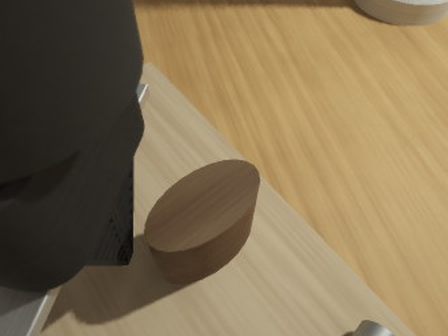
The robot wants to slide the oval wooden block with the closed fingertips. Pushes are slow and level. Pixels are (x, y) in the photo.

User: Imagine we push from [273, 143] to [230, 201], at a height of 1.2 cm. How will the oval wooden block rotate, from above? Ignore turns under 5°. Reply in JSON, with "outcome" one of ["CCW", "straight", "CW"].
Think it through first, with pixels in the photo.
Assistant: In the photo, it goes mostly down.
The center of mass is at [205, 224]. Projected to the push's height, it's at [206, 233].
The push's line passes through the center of mass.
Pushing down, through the center of mass, slides it with almost no turn.
Answer: {"outcome": "straight"}
